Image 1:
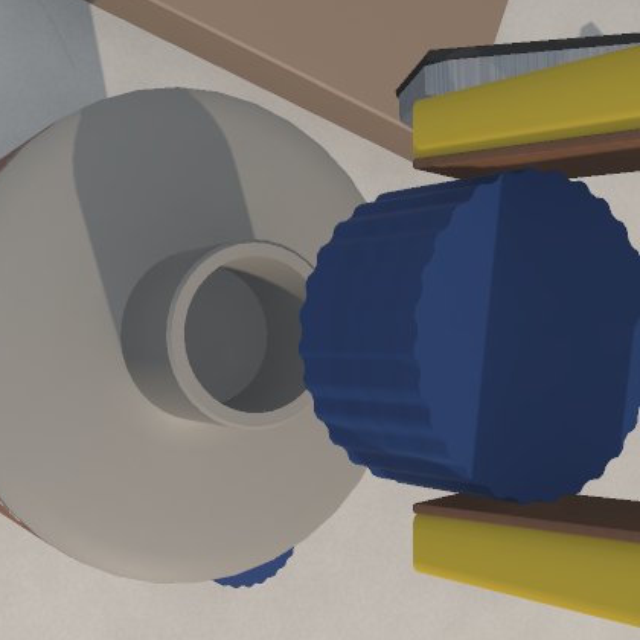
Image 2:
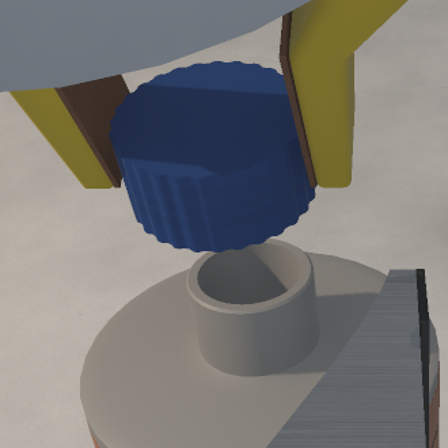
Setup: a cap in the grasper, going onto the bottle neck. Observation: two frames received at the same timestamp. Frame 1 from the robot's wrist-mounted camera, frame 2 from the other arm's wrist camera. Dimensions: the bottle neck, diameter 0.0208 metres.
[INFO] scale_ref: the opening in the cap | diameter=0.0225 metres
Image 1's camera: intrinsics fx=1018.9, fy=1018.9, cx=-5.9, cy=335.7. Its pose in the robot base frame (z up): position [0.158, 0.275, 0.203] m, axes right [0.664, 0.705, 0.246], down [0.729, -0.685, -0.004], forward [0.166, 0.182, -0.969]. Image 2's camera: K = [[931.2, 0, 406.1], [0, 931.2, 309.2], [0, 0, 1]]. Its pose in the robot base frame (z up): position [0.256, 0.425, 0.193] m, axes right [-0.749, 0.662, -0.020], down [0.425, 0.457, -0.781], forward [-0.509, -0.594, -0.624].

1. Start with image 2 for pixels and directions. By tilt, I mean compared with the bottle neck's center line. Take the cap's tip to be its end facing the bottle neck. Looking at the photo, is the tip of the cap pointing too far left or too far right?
It's pointing too far right.
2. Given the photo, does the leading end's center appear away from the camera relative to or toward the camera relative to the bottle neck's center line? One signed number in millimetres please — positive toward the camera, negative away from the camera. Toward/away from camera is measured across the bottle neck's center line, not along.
5.4
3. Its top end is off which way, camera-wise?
Toward the camera.
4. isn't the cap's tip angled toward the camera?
no
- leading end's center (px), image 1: [416, 336]
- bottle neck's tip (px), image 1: [256, 334]
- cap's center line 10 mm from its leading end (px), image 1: [510, 336]
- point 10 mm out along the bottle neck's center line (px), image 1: [306, 334]
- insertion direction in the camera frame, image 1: [-0.25, 0.00, 0.97]
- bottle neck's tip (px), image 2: [249, 272]
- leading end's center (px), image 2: [225, 189]
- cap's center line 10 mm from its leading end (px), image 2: [213, 133]
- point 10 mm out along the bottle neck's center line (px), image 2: [241, 220]
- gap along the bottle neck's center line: 19.2 mm
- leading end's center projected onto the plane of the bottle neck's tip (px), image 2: [242, 293]
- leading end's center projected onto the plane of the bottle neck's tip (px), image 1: [303, 336]
